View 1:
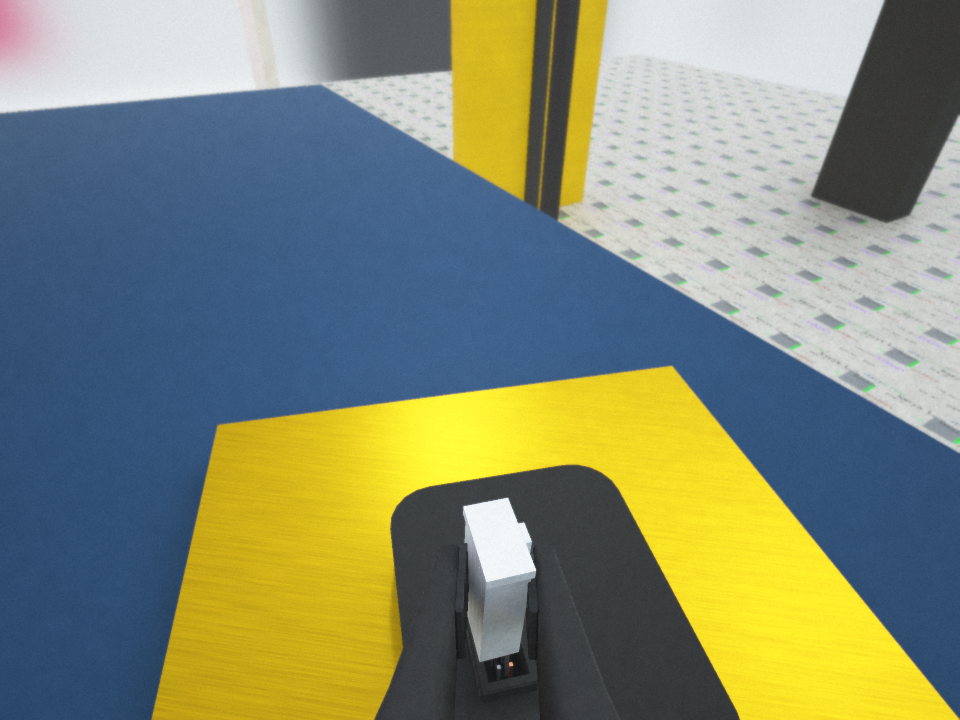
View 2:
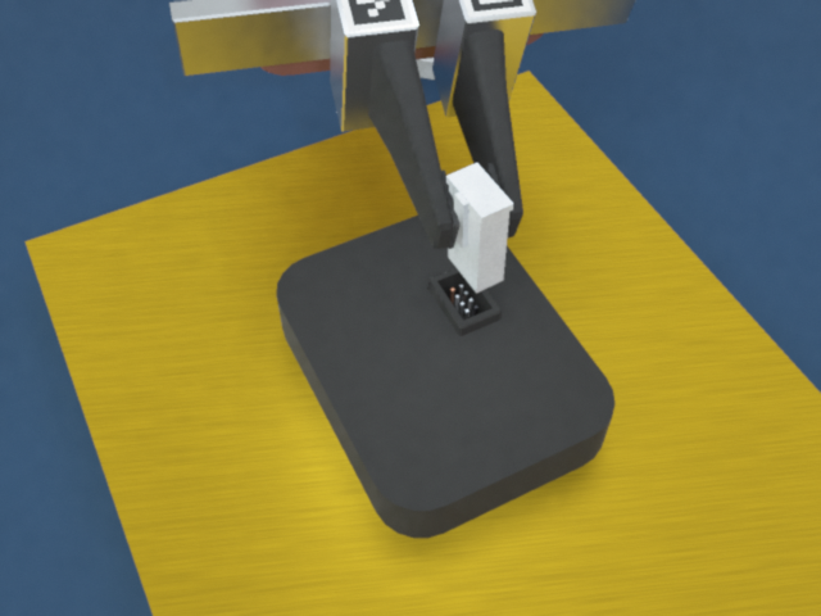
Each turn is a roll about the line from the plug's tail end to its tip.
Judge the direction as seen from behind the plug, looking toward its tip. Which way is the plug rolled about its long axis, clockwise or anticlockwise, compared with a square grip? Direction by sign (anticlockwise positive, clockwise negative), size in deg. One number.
16

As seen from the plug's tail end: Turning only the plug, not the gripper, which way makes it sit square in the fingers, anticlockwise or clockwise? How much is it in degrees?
16° clockwise
